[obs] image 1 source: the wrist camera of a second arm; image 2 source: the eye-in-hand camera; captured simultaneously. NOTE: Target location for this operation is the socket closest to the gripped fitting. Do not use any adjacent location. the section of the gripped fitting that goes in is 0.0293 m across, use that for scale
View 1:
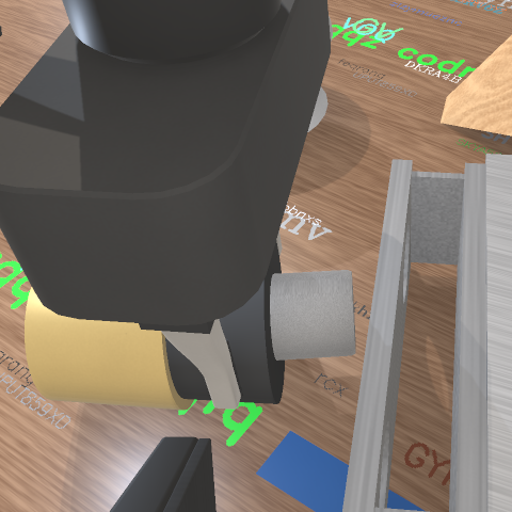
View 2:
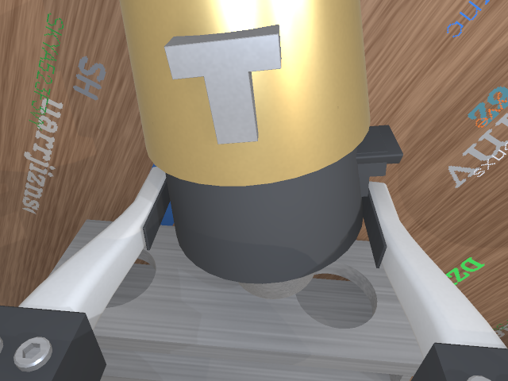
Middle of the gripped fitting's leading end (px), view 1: [353, 312]
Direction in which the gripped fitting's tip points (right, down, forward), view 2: [0.12, 0.80, 0.59]
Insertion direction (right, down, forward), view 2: [-0.04, 0.80, 0.60]
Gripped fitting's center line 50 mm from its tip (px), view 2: [258, 144]
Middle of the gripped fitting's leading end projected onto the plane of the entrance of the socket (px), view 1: [379, 313]

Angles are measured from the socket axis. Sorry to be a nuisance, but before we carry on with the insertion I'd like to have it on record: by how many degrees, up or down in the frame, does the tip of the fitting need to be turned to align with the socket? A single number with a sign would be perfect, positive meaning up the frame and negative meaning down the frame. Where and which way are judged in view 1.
-7°

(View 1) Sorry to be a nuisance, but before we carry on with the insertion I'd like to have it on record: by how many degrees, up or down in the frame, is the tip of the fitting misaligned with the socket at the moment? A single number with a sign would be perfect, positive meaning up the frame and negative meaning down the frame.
+7°
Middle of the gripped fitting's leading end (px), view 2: [274, 266]
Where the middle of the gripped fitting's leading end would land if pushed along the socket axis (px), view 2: [273, 282]
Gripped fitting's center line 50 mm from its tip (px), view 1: [206, 320]

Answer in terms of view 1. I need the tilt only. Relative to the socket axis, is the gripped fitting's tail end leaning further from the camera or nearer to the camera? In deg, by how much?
Nearer, 6 degrees

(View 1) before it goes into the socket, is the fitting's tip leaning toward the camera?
no
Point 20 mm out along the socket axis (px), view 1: [331, 257]
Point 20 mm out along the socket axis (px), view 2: [345, 254]

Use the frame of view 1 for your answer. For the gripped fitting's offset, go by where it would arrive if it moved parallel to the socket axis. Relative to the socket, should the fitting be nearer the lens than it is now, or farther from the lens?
Farther

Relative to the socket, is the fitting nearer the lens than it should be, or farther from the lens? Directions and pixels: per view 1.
Nearer
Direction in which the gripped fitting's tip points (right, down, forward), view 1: [1.00, -0.05, 0.05]
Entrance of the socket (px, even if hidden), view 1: [386, 261]
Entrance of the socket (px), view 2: [335, 292]
